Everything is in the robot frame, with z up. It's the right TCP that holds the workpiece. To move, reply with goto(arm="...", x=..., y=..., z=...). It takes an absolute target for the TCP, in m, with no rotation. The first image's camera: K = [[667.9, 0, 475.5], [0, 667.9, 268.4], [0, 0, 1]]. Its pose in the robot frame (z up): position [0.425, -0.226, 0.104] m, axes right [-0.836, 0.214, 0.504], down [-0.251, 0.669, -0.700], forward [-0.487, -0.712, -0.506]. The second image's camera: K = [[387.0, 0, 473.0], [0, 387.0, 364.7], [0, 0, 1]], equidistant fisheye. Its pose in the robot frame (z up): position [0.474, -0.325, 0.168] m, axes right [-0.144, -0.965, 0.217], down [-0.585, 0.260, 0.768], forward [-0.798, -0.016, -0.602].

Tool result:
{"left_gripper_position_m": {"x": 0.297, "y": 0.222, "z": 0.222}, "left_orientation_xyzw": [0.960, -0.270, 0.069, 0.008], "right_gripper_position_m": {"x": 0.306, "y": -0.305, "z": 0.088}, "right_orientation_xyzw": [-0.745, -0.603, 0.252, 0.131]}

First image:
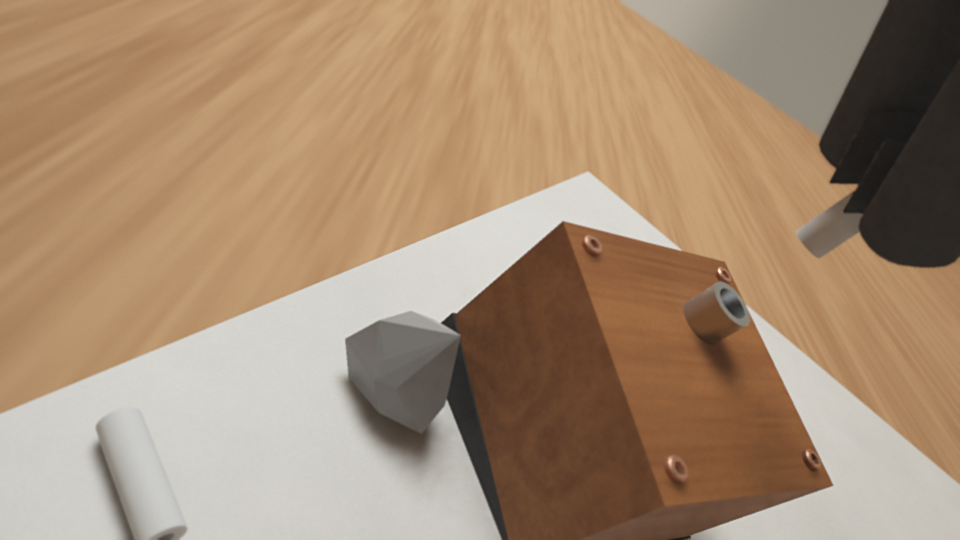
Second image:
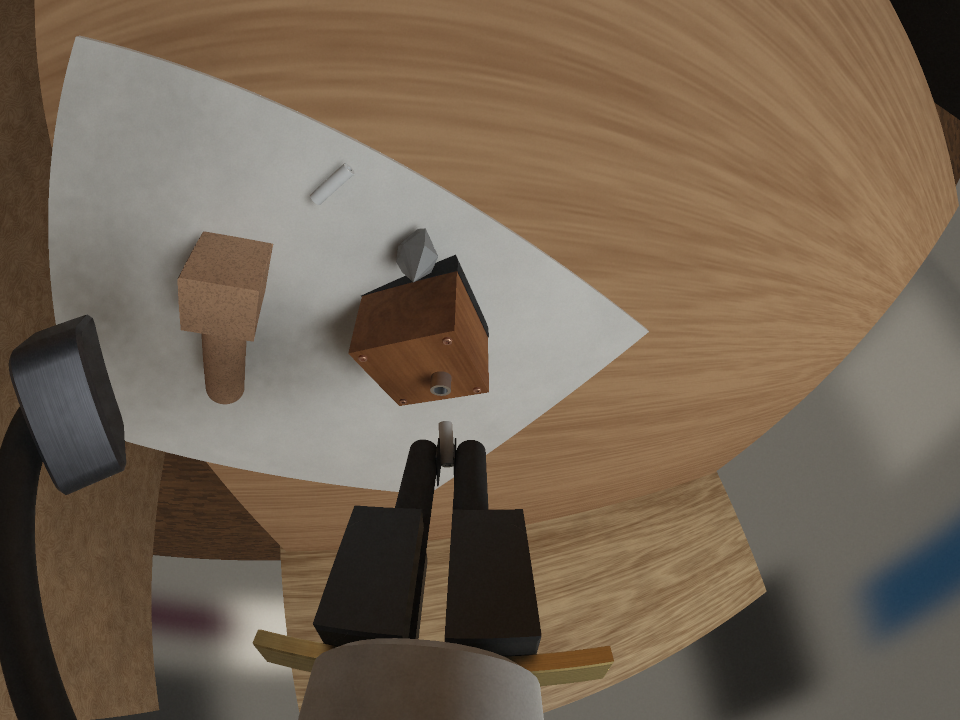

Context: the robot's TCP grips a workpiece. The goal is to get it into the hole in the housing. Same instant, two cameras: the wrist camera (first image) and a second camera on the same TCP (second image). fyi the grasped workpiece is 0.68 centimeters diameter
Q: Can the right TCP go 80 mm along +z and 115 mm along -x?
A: goto(arm="right", x=0.191, y=-0.305, z=0.168)
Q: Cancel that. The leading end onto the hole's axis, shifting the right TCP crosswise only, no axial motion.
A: goto(arm="right", x=0.307, y=-0.302, z=0.087)
